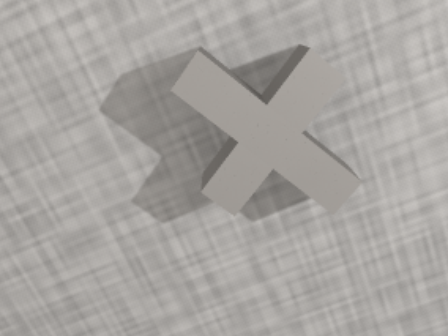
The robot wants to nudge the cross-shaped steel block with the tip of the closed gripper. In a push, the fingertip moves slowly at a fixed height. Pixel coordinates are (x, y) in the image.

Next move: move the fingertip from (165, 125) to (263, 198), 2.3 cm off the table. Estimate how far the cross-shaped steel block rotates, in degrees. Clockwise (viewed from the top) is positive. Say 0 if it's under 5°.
-43
